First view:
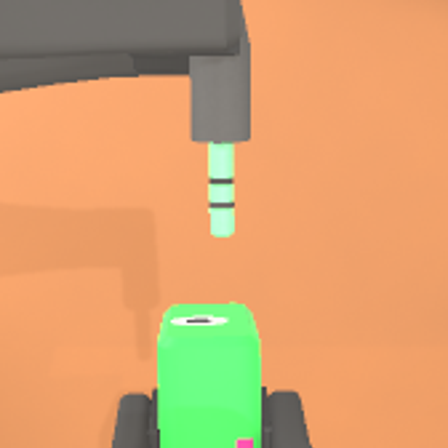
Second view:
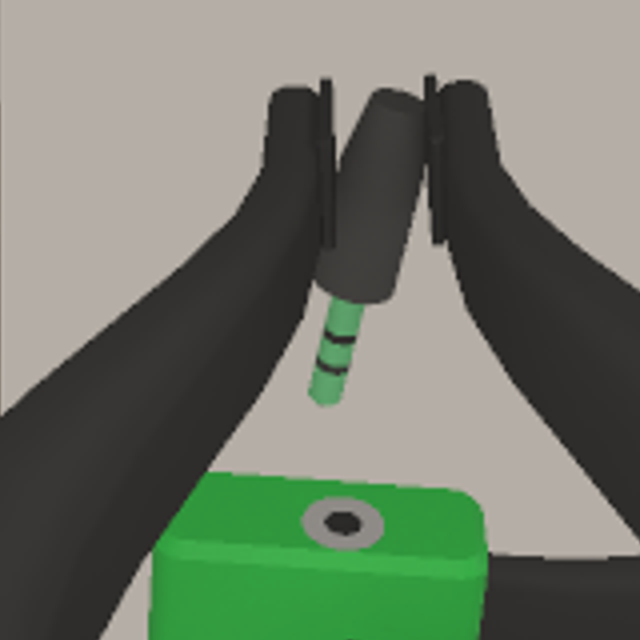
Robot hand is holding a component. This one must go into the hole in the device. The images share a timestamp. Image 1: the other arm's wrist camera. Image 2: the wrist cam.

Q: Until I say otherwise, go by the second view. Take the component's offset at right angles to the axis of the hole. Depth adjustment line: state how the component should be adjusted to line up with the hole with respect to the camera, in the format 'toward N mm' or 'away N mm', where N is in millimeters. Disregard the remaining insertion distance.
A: toward 4 mm
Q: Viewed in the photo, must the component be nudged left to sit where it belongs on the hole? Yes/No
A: No
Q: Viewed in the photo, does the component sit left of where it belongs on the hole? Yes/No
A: Yes
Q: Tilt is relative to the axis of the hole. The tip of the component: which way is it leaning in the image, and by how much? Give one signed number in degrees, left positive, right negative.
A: 7.5°
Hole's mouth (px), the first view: [199, 321]
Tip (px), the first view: [222, 235]
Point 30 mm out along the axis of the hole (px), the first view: [194, 111]
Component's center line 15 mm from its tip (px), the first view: [220, 132]
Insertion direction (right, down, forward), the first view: [0.02, 0.98, 0.18]
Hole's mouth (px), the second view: [343, 523]
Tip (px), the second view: [323, 399]
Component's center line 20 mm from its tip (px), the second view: [366, 229]
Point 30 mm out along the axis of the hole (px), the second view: [370, 266]
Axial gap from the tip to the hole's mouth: 12 mm
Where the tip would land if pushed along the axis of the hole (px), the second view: [313, 498]
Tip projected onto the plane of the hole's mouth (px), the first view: [223, 317]
